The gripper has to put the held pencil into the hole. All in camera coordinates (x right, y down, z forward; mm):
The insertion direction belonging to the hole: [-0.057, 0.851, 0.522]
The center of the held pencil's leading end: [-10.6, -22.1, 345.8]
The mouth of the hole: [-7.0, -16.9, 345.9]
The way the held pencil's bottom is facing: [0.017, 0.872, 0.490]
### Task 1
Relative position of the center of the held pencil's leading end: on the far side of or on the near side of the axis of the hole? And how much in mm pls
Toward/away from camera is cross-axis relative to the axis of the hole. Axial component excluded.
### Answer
2.7 mm to the far side
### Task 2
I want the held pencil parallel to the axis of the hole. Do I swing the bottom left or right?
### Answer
left
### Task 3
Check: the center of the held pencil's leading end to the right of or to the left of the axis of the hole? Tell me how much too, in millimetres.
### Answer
3.8 mm left
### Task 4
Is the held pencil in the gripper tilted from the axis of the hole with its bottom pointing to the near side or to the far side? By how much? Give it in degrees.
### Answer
2.2 degrees to the near side
